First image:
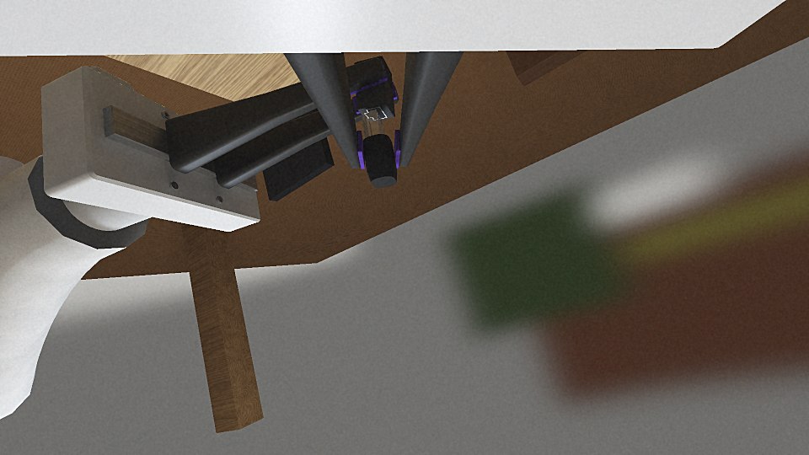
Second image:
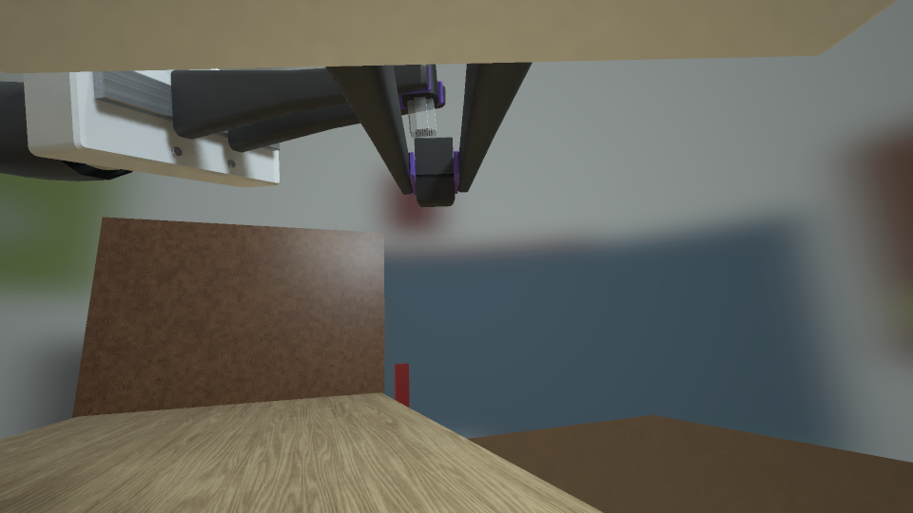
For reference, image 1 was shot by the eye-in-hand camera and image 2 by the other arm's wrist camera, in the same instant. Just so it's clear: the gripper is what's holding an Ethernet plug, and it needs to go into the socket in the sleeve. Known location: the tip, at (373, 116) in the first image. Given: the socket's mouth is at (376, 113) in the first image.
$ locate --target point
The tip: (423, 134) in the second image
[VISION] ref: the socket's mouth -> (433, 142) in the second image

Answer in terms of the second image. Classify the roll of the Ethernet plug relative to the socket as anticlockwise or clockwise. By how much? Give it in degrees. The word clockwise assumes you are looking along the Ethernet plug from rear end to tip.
clockwise, 3°

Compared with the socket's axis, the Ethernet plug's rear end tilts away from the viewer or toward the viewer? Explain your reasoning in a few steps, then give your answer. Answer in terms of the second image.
Tip at (423, 134)
10 mm back along its center line: (421, 112)
If it were straight, that would be at (422, 112)
The difference has a component of 0.8 px away from the viewer
At about 0.78 px/mm, that's 0.8 / 0.78 = 1.0 mm
Its rear end leans asin(1.0 / 10) = 6° that way, so its tip points toward the viewer
Answer: away
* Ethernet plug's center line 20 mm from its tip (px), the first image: (378, 150)
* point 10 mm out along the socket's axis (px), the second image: (432, 120)
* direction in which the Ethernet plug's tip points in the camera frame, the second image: [0.09, 0.99, -0.09]
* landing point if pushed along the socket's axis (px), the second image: (423, 142)
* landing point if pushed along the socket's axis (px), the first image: (372, 110)

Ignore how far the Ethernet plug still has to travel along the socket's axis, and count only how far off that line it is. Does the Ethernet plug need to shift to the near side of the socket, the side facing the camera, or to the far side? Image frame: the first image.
far

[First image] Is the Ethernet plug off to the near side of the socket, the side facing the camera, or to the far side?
near
